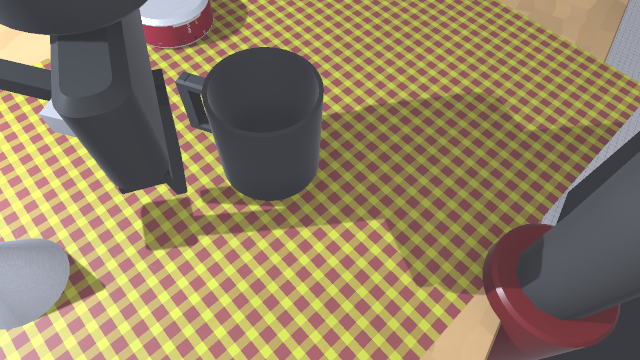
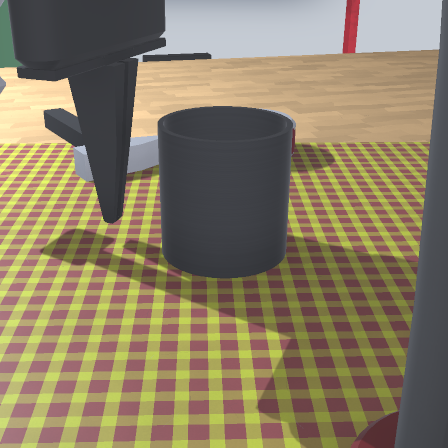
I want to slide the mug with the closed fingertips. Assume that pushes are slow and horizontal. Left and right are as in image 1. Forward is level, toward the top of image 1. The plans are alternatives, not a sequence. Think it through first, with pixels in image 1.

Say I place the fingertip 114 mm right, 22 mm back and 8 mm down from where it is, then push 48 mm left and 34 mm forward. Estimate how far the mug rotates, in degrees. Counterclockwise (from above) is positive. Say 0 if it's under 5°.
Center of mass: [261, 131]
Path: [325, 220] to [267, 182]
Looking along the push, its line passes 21 mm left of the center of mass.
Pushing on the left turns it clockwise.
Answer: -17

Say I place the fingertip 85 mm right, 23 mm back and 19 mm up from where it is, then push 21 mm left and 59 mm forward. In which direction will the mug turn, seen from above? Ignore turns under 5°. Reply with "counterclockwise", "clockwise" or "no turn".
Center of mass: [261, 131]
Path: [288, 205] to [264, 139]
The line of the push goes through the center of mass.
That leaves almost no lever to turn it.
Answer: no turn

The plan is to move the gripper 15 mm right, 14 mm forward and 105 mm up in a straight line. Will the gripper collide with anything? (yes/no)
Path of the gripper's tip: [181, 188] to [167, 79]
Height above the table: 13 mm to 118 mm
Nothing is in the way.
Answer: no

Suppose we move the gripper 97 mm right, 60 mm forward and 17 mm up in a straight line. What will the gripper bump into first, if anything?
Path of the gripper's tip: [181, 188] to [306, 118]
Height above the table: 13 mm to 31 mm
After 22 mm, a finger hits the mug at [203, 103].
Answer: The mug

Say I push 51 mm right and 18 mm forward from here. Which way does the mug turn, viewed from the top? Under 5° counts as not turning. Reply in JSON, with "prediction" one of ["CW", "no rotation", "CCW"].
Center of mass: [261, 131]
Path: [181, 188] to [248, 170]
Looking along the push, its line passes 18 mm right of the center of mass.
Pushing on the right turns it counterclockwise.
Answer: {"prediction": "CCW"}

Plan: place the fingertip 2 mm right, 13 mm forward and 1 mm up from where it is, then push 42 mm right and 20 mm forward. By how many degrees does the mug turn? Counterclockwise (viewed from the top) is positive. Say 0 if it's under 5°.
Center of mass: [261, 131]
Path: [187, 173] to [242, 154]
Looking along the push, its line passes 1 mm left of the center of mass.
That leaves almost no lever to turn it.
Answer: 0

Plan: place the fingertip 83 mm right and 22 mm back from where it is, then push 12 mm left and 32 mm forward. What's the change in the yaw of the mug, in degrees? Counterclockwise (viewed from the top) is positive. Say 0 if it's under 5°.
Center of mass: [261, 131]
Path: [286, 214] to [273, 178]
Looking along the push, its line passes 2 mm left of the center of mass.
That leaves almost no lever to turn it.
Answer: 0
